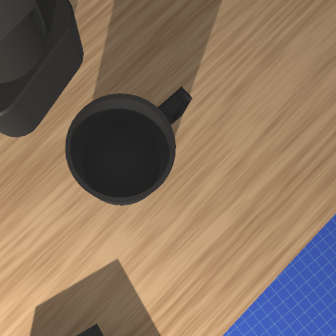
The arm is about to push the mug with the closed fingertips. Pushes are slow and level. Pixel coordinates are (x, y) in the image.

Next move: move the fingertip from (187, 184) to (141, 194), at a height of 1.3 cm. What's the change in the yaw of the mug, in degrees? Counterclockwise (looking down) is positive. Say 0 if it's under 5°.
-20
